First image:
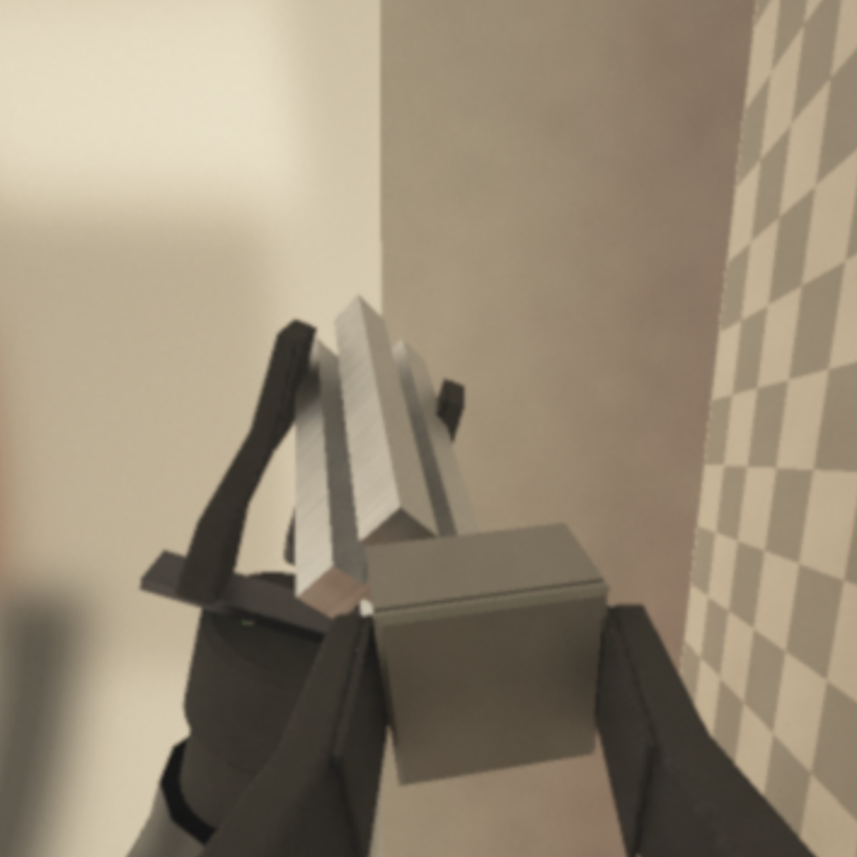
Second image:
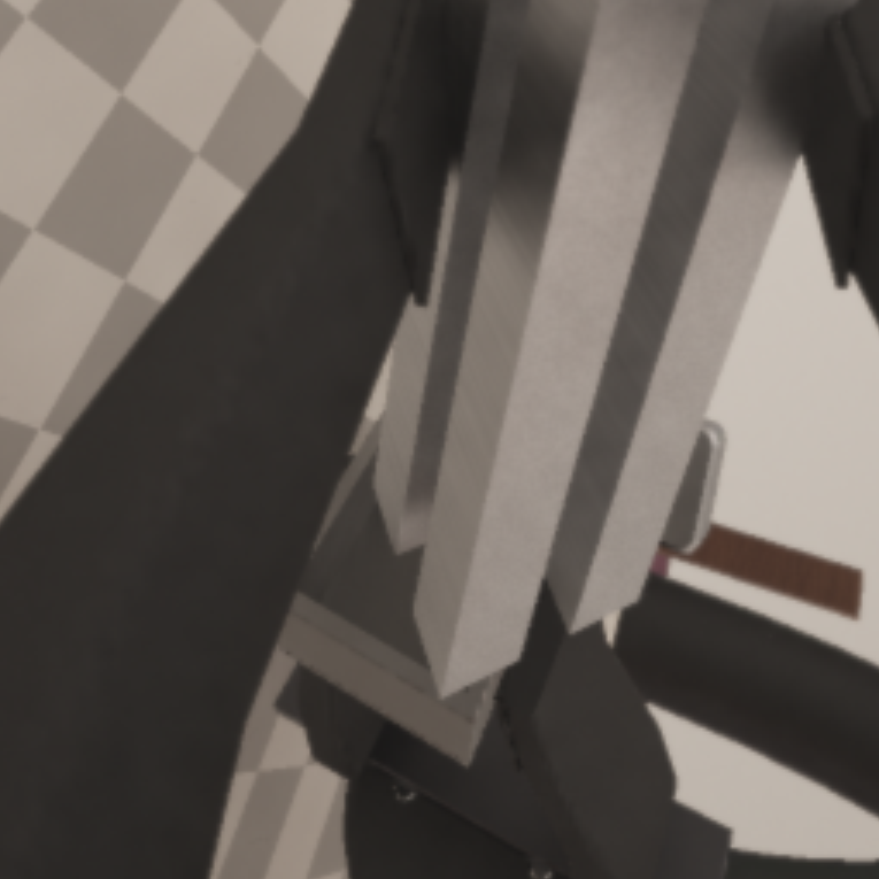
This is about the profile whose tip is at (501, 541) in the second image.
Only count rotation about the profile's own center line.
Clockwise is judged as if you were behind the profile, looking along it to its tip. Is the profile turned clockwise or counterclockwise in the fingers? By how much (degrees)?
28 degrees counterclockwise
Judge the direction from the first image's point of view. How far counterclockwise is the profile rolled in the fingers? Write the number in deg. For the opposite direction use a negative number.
-28
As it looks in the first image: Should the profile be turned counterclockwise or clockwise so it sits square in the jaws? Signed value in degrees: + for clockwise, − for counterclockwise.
-28
